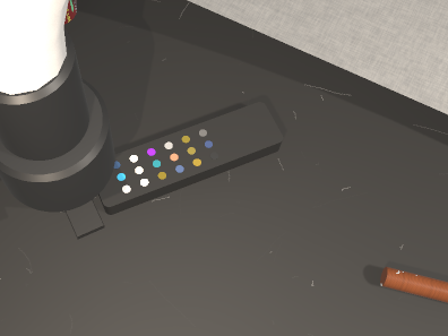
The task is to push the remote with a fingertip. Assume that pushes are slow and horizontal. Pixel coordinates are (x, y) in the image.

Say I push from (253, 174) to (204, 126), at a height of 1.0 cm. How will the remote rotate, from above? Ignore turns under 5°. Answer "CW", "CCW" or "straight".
CCW
